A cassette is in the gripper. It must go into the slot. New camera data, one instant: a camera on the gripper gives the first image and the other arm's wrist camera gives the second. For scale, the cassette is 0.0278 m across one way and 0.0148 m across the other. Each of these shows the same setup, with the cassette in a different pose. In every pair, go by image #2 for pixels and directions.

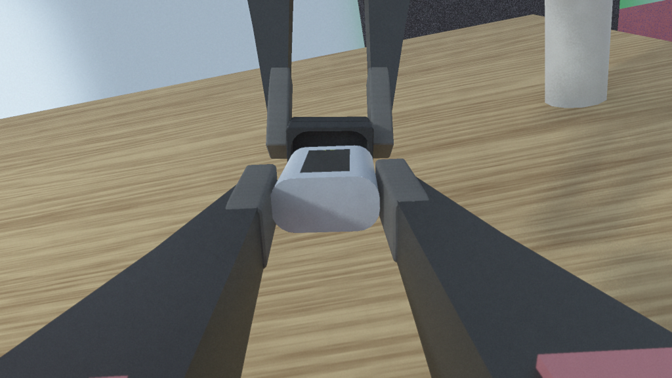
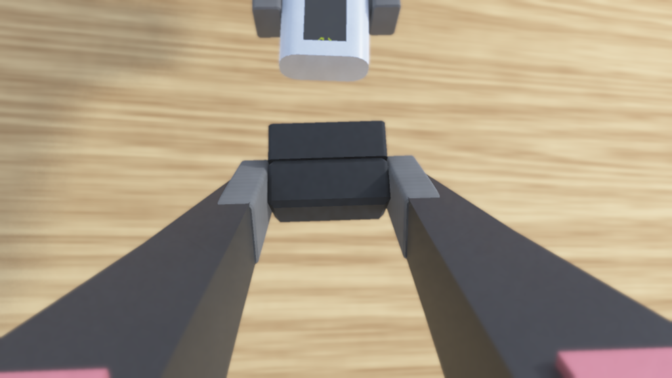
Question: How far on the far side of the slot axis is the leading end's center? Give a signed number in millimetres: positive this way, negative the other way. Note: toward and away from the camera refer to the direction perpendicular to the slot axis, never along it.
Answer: -0.4
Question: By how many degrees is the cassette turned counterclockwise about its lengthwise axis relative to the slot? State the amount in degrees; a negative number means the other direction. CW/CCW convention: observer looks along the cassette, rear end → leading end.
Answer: 2.4
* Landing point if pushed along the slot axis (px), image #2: (325, 135)

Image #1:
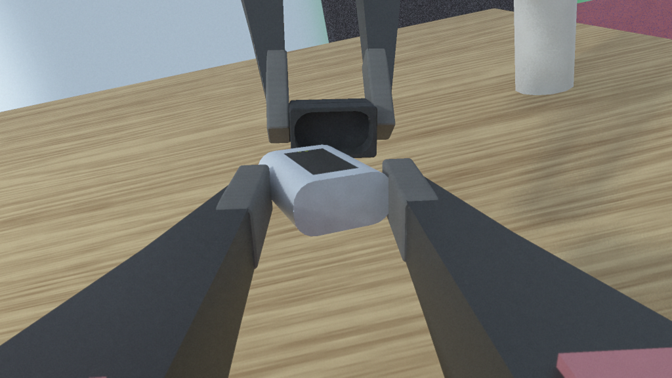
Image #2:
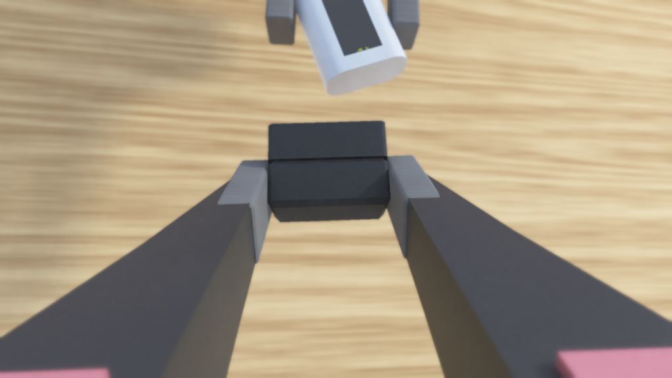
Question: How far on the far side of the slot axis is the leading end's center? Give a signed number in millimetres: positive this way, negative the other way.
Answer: 7.3
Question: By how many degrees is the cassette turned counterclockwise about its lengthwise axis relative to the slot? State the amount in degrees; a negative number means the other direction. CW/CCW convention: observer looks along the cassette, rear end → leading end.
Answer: 1.4
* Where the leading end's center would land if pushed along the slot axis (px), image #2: (371, 143)

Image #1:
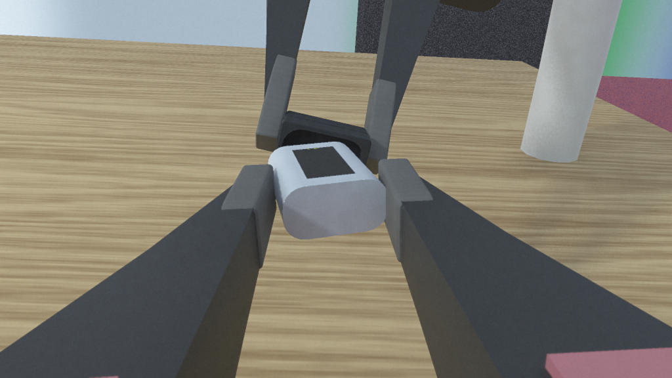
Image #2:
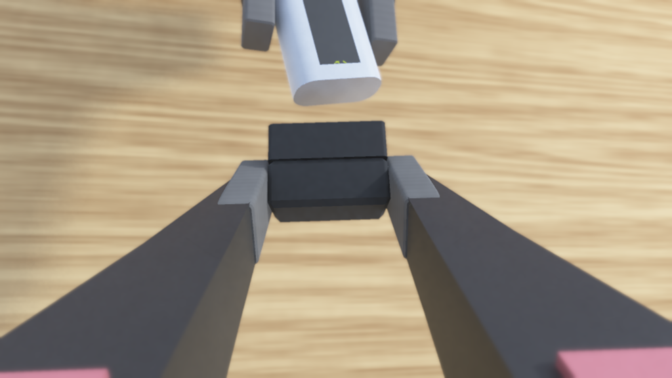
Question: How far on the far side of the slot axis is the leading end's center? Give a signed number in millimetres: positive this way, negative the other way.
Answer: -0.1
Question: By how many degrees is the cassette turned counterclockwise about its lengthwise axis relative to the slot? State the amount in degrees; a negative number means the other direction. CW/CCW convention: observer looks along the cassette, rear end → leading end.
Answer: 15.4
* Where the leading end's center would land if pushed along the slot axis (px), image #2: (339, 135)

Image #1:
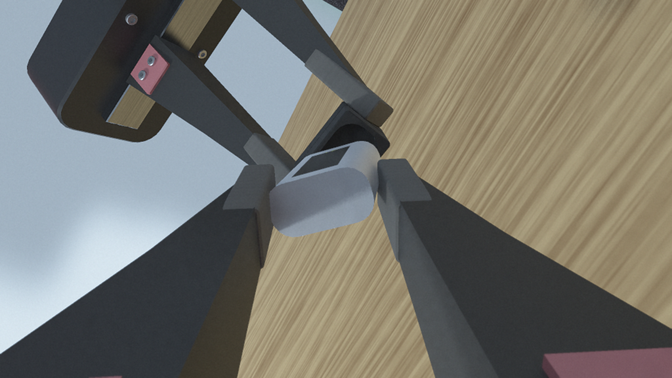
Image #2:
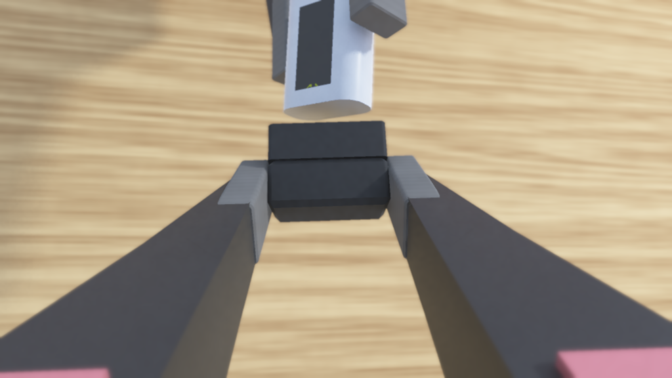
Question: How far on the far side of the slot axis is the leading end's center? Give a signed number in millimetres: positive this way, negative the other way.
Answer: -0.5
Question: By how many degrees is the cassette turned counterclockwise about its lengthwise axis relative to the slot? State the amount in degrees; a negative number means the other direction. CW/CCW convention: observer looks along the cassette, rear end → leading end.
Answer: -34.2
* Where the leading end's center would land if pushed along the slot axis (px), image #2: (327, 135)

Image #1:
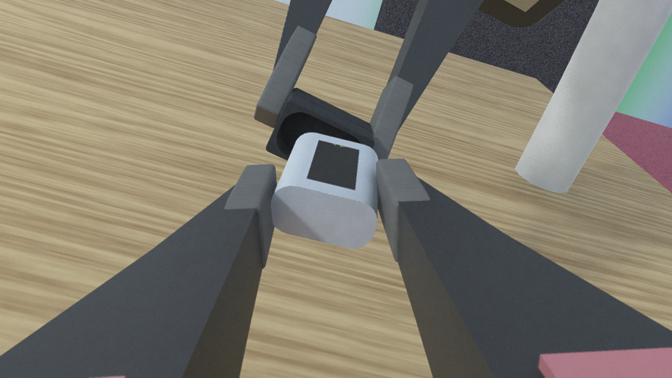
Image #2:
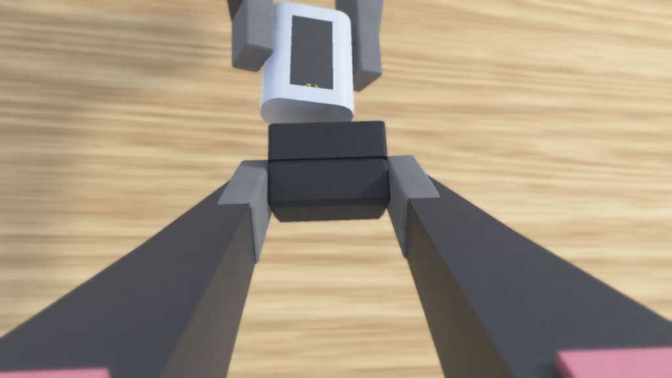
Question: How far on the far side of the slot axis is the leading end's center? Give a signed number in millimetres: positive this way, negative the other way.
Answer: -0.1
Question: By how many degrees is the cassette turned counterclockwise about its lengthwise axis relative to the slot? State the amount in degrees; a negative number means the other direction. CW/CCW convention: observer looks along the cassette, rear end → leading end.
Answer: 13.1
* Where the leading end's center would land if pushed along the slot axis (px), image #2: (307, 136)
